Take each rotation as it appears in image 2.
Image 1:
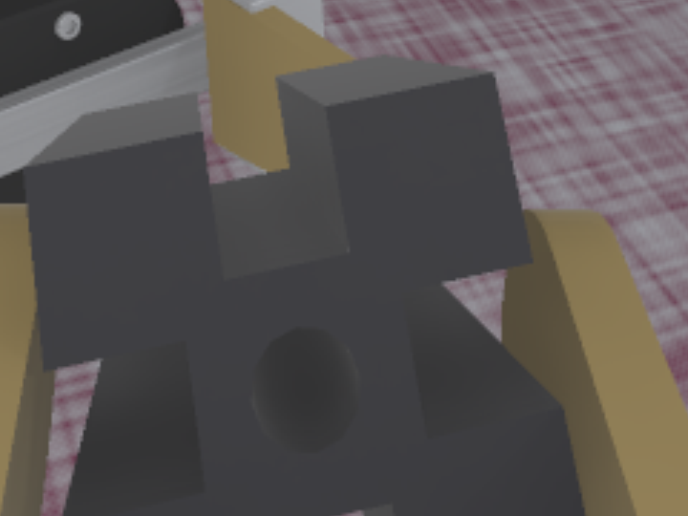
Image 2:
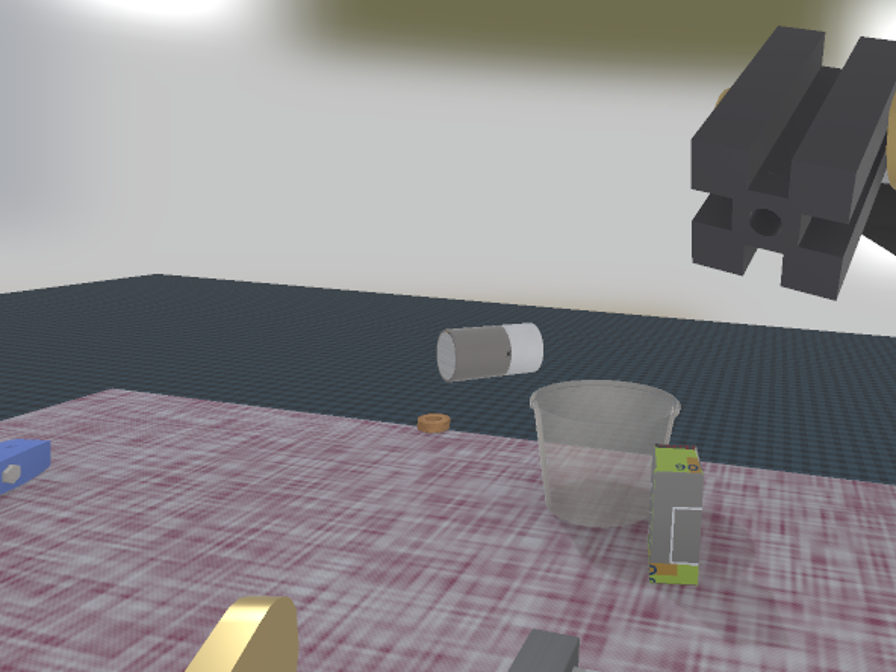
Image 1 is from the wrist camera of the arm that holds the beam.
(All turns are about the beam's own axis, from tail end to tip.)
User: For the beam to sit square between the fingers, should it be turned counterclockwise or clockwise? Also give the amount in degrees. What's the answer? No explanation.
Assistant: 11 deg counterclockwise
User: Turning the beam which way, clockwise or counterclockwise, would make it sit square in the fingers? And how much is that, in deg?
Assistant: 11 deg counterclockwise
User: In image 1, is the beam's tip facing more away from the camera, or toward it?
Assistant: Away
